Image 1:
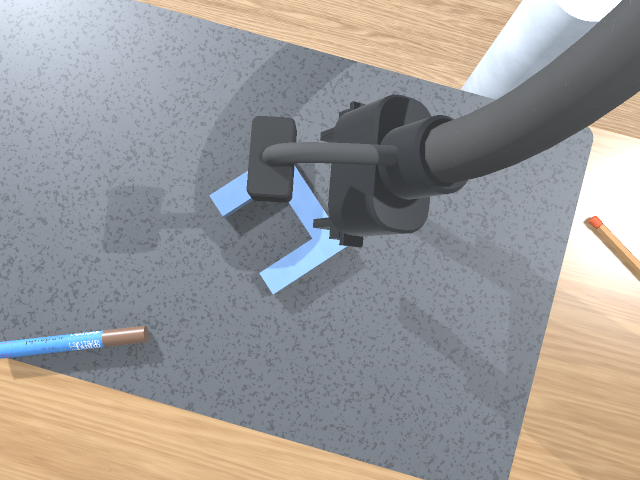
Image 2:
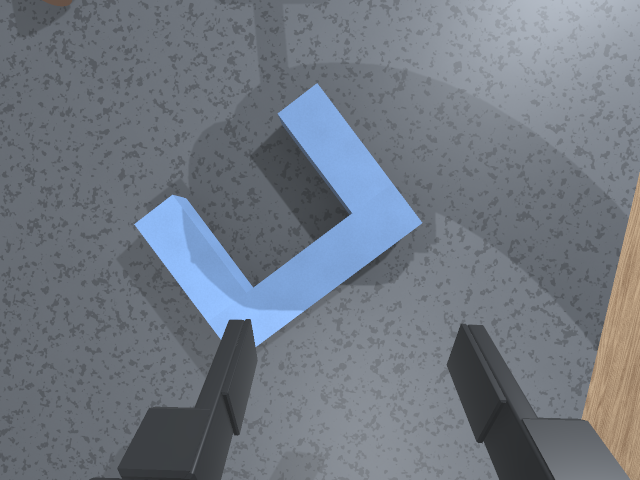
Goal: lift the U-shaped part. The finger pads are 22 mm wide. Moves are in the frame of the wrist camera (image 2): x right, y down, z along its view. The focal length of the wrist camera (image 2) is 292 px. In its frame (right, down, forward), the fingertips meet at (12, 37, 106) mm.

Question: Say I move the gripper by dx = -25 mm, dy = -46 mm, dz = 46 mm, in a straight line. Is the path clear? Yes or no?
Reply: No
